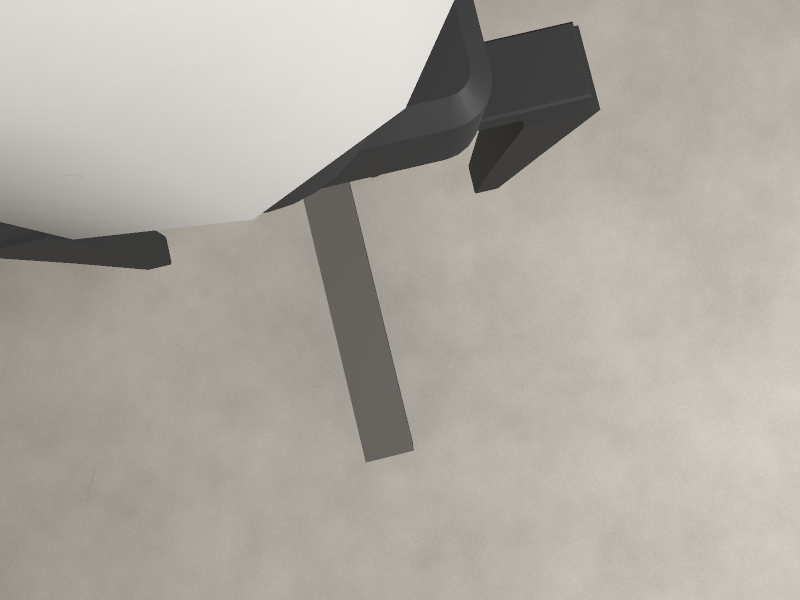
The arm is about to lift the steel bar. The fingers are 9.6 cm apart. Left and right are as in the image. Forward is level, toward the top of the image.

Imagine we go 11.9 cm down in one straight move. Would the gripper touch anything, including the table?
Yes
